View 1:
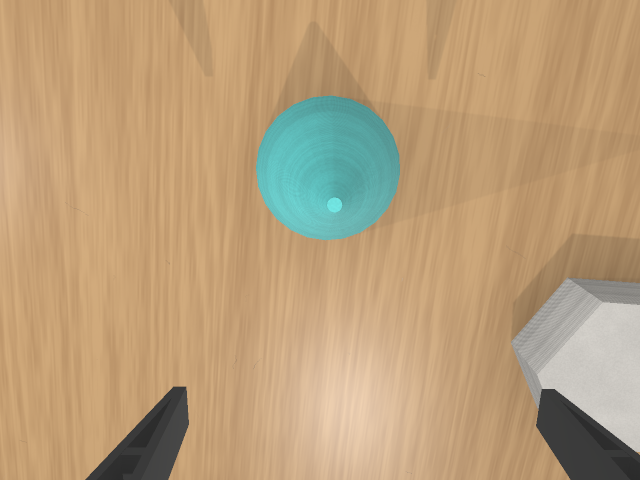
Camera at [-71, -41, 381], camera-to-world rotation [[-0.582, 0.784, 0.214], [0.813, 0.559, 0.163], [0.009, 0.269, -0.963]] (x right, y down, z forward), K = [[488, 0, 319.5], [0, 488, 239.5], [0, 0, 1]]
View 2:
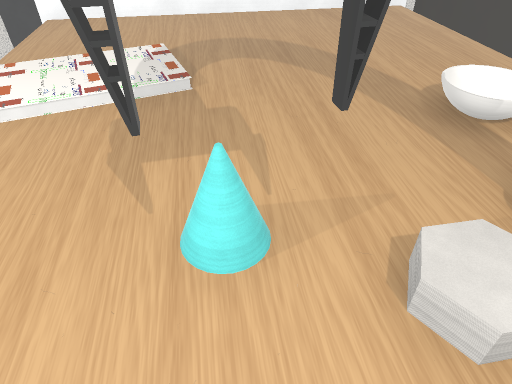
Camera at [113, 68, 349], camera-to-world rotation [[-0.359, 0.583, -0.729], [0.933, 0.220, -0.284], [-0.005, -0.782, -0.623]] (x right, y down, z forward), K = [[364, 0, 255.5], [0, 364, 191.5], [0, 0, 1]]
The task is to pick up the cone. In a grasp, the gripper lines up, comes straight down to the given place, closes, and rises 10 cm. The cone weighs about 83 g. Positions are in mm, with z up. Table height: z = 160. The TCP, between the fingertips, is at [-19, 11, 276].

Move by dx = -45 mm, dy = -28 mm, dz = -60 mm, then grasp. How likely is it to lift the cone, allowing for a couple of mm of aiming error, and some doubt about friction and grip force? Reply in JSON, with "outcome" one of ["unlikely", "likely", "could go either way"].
{"outcome": "could go either way"}

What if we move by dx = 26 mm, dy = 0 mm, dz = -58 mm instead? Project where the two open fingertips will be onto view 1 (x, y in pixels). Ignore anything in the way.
[190, 362] and [423, 363]

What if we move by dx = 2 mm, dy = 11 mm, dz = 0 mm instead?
[219, 434] and [563, 435]

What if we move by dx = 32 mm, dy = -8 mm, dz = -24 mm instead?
[128, 420] and [412, 421]
